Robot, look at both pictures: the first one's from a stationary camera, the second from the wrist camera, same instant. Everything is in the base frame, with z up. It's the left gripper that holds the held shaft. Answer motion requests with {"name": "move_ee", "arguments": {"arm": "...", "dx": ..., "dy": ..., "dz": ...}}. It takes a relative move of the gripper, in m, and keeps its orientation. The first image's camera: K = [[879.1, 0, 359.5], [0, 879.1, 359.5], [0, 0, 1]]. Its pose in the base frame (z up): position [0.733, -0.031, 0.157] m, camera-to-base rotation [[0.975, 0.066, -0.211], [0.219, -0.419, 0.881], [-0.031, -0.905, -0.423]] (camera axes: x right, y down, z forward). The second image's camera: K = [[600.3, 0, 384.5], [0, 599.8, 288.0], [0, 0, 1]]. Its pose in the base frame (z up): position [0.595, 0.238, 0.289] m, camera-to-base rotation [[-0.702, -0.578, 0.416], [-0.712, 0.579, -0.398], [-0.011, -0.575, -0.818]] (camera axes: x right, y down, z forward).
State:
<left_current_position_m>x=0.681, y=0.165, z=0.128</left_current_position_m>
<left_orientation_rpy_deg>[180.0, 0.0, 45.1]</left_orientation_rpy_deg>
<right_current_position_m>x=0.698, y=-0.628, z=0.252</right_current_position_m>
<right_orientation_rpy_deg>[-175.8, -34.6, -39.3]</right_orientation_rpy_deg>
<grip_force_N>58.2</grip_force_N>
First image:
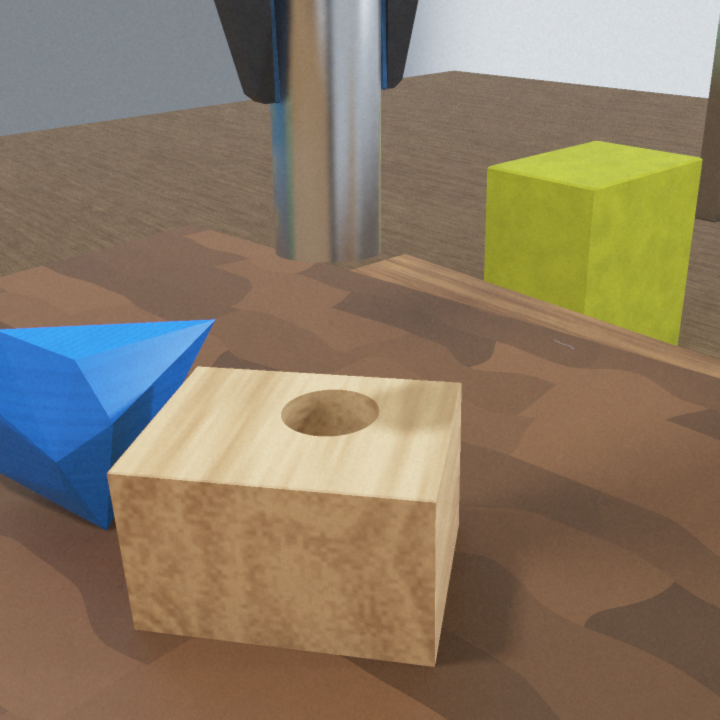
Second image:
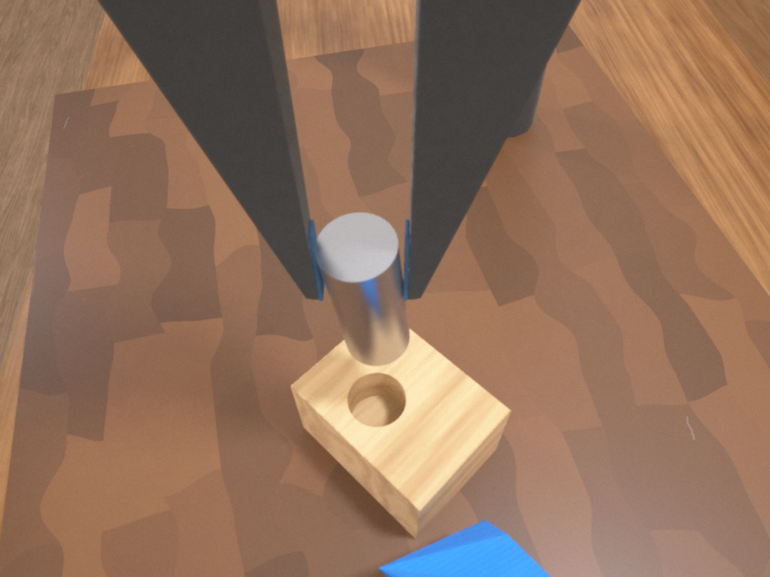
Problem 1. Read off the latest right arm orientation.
[-175.8, -34.6, -39.3]
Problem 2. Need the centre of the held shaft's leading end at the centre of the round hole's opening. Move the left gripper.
{"name": "move_ee", "arguments": {"arm": "left", "dx": -0.003, "dy": 0.004, "dz": -0.045}}
